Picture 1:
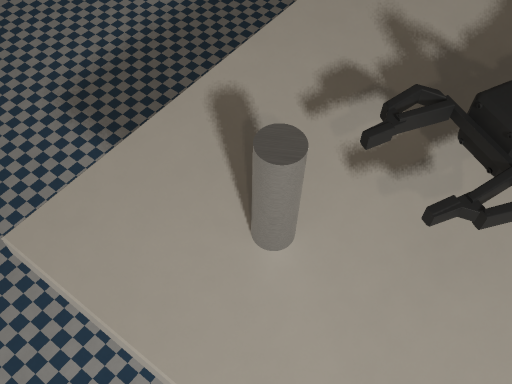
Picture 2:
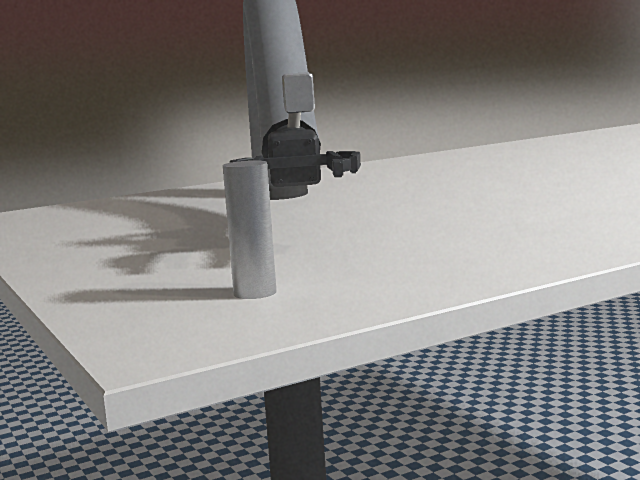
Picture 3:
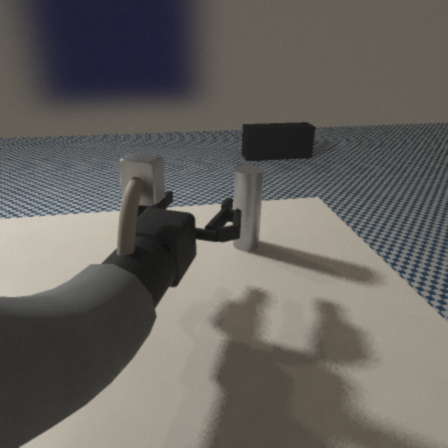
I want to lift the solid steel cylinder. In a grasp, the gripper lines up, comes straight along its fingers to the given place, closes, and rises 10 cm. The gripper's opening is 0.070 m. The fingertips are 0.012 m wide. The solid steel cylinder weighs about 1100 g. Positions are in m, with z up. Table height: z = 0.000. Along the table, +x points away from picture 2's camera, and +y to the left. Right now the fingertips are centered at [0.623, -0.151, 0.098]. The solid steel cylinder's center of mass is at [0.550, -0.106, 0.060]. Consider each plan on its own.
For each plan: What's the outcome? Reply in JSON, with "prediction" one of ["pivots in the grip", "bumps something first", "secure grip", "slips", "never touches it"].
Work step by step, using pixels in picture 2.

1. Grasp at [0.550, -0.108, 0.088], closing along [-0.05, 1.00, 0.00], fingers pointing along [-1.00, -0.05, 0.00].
Open fingertips: [209, 201] and [288, 195]
Their height above the table: 0.088 m
Way in: clear.
The fingers overlap it by 0.020 m from their tips.
Width at the pads: 0.039 m
Once gripped, the pads press on it head-on.
Weight: about 1100 g
Center of mass: [250, 229]
The pads can hold that.
Answer: {"prediction": "secure grip"}

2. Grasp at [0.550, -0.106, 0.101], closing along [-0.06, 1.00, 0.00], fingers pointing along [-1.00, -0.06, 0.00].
Open fingertips: [206, 187] and [285, 181]
Their height above the table: 0.101 m
Way in: clear.
The fingers overlap it by 0.020 m from their tips.
Width at the pads: 0.039 m
Once gripped, the pads press on it head-on.
Weight: about 1100 g
Center of mass: [250, 229]
The pads can hold that.
Answer: {"prediction": "secure grip"}
